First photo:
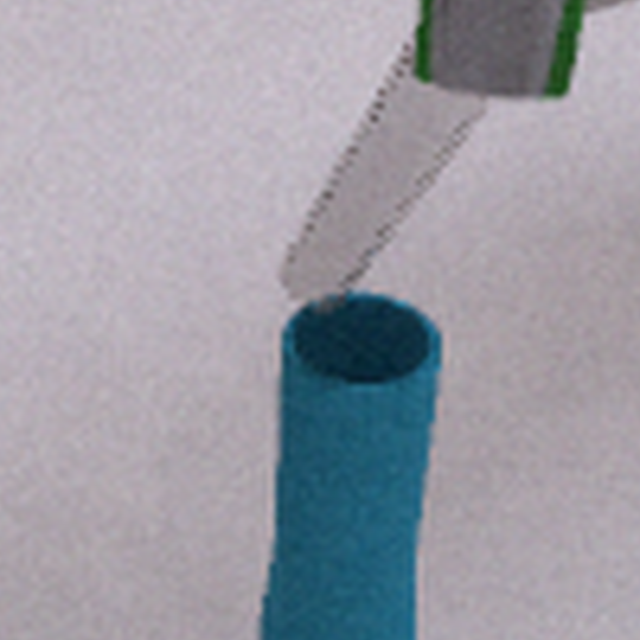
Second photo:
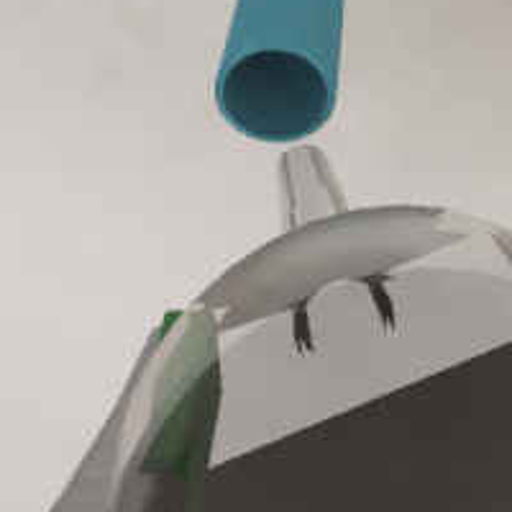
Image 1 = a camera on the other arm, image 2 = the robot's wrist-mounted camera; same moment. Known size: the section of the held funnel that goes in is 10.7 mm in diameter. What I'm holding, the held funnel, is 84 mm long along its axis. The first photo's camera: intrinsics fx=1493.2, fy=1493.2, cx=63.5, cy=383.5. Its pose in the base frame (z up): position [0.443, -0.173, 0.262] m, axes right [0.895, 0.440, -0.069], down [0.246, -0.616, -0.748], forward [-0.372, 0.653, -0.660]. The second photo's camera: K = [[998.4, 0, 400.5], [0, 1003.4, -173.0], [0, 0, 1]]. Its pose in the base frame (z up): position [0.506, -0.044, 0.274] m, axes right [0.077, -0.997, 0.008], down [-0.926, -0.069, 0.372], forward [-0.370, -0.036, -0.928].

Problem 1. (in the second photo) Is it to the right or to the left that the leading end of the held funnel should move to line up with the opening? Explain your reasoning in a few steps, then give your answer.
Tip at [302, 172], opening at [275, 94]
Gap along the axis ≈ 12.1 mm
Pushed straight in, it lands at [309, 121]
Its miss has a component of 37.3 px to the right
Scale that way ≈ 6.18 px/mm
Offset = 37.3 / 6.18 = 6.0 mm
Answer: left
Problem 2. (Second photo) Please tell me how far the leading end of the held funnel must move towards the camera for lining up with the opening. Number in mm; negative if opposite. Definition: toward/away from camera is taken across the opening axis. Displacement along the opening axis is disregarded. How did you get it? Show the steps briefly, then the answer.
The second photo: tip at [302, 172], opening at [275, 94]
The first photo: tip at [313, 279], opening at [361, 339]
Let g be the gap along the axis, d the offset away from the second photo's camera, and s the offset to the right in the second photo
s ≈ 6.0 mm
In the second photo it looks 10.6 mm out along the axis: 0.6 g + 0.8 d - 0.02 s = 10.6
In the first photo it looks -6.1 mm across the axis (right is positive): -0.94 d - 0.34 s = -6.1
Solving: g = 12.1 mm, d = 4.3 mm
Answer: 4.3
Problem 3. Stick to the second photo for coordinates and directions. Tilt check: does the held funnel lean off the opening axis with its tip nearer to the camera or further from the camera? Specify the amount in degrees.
further, 24°
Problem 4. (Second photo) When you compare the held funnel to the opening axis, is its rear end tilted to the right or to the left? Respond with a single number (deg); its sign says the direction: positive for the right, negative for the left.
7
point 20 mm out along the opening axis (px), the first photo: [372, 205]
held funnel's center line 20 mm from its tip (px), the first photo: [381, 175]
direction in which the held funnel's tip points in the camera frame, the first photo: [-0.22, 0.49, 0.84]
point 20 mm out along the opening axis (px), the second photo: [260, 182]
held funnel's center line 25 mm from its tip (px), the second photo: [320, 236]
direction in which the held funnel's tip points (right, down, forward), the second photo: [-0.19, 0.01, 0.98]
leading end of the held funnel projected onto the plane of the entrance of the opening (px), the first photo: [309, 357]
